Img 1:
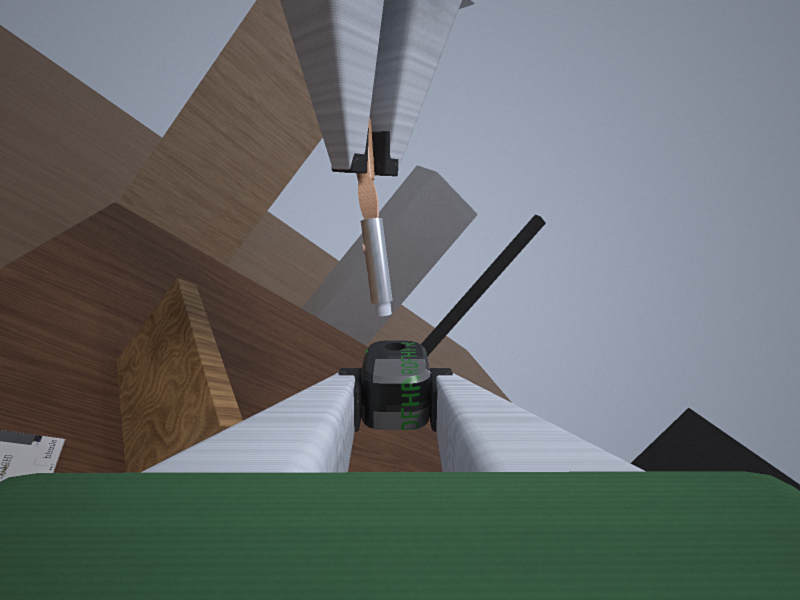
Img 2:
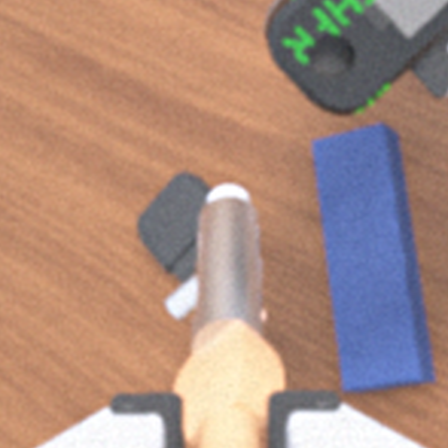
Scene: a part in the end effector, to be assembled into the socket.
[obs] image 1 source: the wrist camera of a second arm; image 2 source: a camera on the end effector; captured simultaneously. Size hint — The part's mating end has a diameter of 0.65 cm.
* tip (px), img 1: (383, 315)
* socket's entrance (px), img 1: (395, 346)
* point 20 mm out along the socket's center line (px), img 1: (395, 288)
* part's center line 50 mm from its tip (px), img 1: (367, 191)
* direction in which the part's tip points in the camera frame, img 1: [0.12, 0.99, 0.09]
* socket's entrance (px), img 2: (331, 57)
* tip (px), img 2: (228, 203)
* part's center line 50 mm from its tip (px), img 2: (227, 408)
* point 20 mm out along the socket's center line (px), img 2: (345, 81)
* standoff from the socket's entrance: 0.003 m
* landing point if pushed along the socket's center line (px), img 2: (228, 198)
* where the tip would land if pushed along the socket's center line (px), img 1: (383, 322)
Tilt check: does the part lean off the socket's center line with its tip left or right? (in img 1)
right
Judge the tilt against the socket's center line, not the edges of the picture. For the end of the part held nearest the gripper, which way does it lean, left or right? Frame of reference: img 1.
left
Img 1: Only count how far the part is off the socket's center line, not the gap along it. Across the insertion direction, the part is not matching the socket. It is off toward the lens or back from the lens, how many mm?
Back from the lens, 27 mm.
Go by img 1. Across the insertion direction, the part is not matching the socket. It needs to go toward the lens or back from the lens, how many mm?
Toward the lens, 27 mm.
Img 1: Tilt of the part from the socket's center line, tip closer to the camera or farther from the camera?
closer
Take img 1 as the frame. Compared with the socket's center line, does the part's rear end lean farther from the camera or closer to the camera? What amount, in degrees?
farther, 8.0°
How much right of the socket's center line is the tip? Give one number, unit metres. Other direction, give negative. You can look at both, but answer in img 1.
-0.004
